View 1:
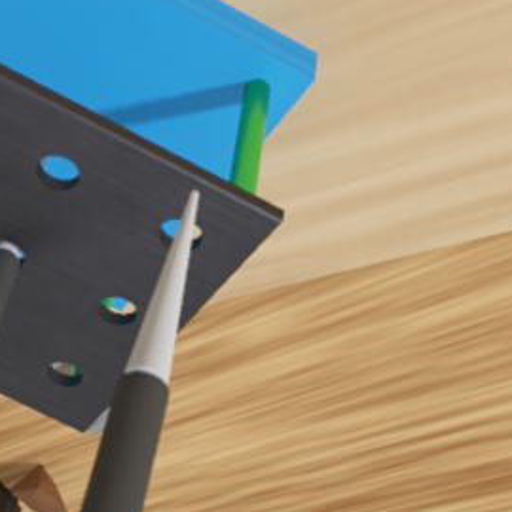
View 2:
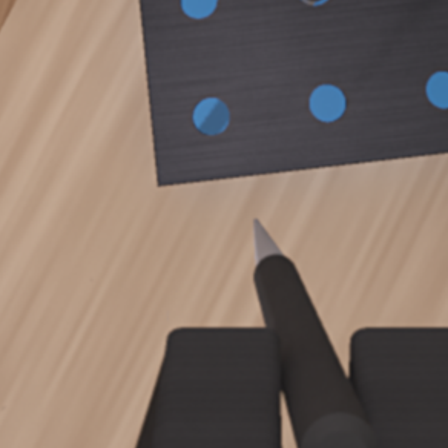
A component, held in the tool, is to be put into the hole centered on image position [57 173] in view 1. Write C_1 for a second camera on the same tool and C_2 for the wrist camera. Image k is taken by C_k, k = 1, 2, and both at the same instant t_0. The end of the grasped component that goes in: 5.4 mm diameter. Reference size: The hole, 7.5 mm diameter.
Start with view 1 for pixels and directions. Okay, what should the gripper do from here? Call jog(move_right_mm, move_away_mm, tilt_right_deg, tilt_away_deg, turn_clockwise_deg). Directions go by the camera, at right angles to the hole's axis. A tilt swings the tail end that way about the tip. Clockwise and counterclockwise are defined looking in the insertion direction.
jog(-21.6, 14.8, 2, 5, 0)
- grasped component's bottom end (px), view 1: (194, 193)
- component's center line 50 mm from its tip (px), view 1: (129, 443)
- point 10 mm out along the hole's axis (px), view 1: (43, 212)
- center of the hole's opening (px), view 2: (328, 103)
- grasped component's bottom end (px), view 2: (255, 221)
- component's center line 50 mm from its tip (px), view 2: (281, 292)
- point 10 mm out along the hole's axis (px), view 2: (331, 102)
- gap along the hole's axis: 13.1 mm
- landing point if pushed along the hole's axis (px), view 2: (256, 213)
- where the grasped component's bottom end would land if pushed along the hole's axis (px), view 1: (205, 140)
